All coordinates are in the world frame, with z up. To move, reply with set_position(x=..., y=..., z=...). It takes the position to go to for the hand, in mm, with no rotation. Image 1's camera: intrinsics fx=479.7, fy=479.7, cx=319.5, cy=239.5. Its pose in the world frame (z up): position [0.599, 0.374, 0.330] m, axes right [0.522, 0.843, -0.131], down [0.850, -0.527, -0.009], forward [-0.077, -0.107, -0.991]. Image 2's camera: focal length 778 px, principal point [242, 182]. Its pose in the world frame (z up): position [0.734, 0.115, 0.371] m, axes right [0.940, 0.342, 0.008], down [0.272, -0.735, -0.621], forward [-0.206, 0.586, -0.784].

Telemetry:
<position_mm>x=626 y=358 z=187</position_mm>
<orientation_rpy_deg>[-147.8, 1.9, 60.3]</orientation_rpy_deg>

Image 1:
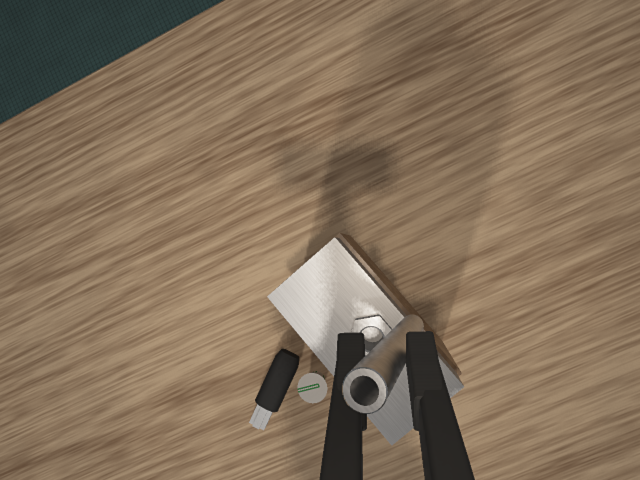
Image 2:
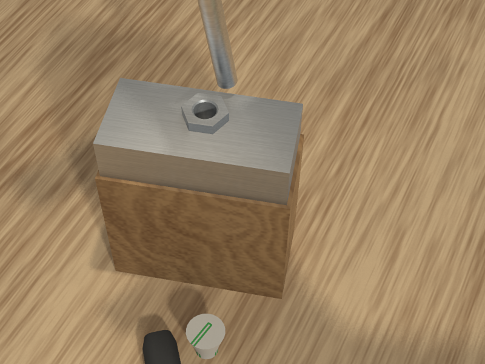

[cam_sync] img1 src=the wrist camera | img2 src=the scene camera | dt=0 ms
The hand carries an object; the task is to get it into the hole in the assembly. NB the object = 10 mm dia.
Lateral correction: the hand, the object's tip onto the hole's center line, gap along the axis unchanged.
set_position(x=622, y=339, z=187)
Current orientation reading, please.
[-147.8, 1.9, 60.3]
